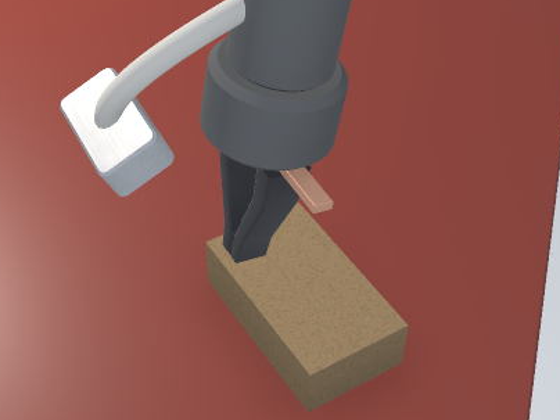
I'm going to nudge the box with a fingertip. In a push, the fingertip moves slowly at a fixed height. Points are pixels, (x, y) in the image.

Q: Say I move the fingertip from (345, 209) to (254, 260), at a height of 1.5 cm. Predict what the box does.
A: It slides, and turns counterclockwise by about 30° (seen from above).
